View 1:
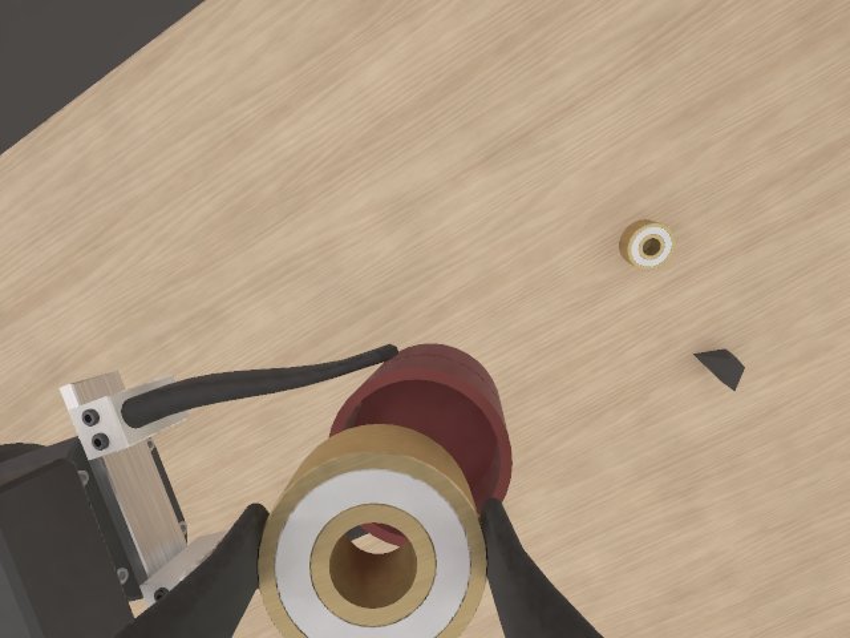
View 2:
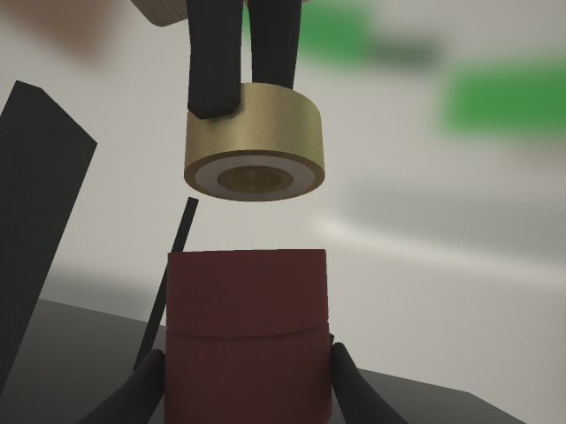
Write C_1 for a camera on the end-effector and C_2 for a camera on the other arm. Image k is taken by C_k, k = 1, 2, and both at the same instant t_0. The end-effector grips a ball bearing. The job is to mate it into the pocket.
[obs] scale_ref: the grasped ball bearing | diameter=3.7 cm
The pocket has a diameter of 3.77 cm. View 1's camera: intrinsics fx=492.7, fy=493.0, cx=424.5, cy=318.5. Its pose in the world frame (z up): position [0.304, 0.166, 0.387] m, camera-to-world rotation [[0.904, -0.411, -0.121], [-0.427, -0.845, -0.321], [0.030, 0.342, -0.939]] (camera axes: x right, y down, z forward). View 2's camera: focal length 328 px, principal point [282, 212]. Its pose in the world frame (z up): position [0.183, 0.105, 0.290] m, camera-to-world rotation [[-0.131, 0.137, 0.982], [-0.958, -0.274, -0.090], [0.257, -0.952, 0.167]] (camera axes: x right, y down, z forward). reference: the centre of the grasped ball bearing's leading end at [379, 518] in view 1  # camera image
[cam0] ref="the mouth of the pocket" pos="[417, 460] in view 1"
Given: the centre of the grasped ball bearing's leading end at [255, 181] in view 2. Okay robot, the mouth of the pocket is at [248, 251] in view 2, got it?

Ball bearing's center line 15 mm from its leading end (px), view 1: [374, 559]
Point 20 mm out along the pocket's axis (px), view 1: [406, 499]
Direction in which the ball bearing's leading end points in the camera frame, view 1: [-0.04, -0.04, 1.00]
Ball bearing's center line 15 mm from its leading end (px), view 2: [255, 131]
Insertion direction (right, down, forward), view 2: [0.02, 0.99, -0.14]
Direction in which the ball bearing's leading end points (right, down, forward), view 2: [0.03, 0.96, -0.27]
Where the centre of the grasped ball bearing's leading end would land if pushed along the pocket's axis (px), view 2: [256, 250]
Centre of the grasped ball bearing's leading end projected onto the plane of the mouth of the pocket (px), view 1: [393, 478]
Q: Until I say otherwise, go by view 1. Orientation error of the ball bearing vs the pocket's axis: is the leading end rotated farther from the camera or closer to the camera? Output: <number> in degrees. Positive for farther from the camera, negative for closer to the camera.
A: 5.0
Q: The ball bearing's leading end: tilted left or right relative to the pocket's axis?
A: Left
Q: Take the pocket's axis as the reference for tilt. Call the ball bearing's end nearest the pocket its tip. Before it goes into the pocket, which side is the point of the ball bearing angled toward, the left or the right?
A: It's angled toward the left.
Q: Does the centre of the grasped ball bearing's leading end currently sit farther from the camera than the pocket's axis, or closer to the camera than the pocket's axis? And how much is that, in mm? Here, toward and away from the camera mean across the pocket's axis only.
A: Farther, 6.1 mm
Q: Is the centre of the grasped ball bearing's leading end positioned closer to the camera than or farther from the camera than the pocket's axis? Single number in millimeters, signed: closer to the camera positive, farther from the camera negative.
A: -6.1
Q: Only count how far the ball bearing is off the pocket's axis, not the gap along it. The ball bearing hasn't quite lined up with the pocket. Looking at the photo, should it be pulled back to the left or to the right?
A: It should be pulled back to the right.
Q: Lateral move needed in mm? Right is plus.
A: 3.9 mm
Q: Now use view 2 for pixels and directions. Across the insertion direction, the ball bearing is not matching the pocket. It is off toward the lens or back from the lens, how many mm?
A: Toward the lens, 6.9 mm.
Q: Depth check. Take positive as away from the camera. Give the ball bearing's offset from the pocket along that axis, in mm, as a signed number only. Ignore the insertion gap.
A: -6.9
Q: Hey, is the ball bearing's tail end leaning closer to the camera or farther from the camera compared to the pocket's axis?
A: Farther
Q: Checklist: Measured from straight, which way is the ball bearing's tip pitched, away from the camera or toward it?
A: The tip is pitched 8.0° toward the camera.
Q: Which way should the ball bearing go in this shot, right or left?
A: It should go left.
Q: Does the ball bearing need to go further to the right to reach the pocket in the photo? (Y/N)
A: N
